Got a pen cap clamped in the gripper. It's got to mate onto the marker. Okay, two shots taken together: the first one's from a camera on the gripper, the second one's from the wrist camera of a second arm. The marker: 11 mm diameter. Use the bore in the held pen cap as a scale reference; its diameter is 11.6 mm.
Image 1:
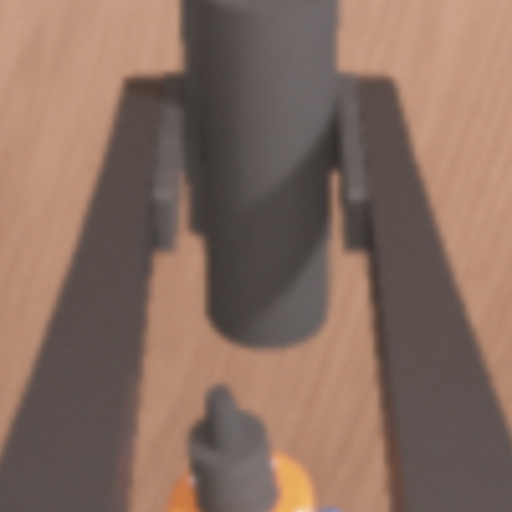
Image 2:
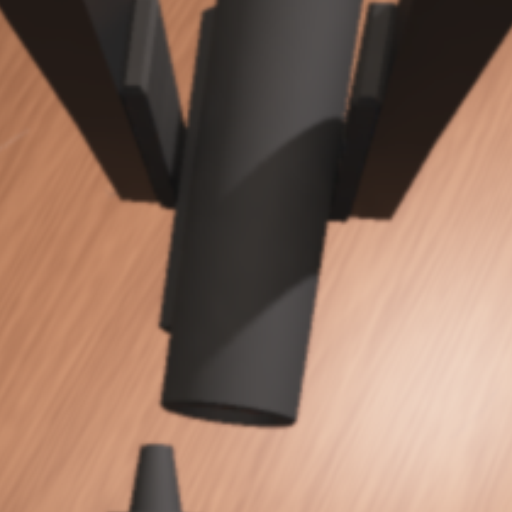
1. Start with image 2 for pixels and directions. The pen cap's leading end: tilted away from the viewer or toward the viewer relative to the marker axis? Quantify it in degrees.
away, 4 degrees
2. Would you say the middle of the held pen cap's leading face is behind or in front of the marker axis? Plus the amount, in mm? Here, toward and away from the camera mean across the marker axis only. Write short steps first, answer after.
Image 2: leading end at (227, 416), marker at (156, 446)
Image 1: leading end at (267, 310), marker at (218, 393)
Let g be the gap along the axis, d the offset away from image 2's camera, and s the offset to the right in image 2
s ≈ 7.4 mm
In image 2 it looks 3.4 mm out along the axis: 0.99 g - 0.14 d + 0.01 s = 3.4
In image 1 it looks 8.7 mm out along the axis: 0.76 g + 0.65 d - 0.04 s = 8.7
Solving: g = 4.6 mm, d = 8.5 mm
So: behind, 8.5 mm
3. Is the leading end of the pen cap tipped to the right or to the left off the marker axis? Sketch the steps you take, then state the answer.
Leading end at (227, 416)
30 mm back along its center line: (268, 136)
If it were straight, that would be at (232, 144)
The difference has a component of 34.9 px to the right
At about 9.24 px/mm, that's 34.9 / 9.24 = 3.8 mm
Its back end leans asin(3.8 / 30) = 7° that way, so its leading end points to the left
So: left
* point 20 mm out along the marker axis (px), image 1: (192, 258)
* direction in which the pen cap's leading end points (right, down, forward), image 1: [0.00, 0.84, 0.55]
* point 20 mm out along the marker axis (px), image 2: (160, 245)
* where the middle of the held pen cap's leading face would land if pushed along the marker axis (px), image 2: (226, 457)
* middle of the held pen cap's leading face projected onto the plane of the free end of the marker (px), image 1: (271, 339)
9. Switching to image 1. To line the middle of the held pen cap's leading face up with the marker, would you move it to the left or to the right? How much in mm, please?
left, 7.6 mm
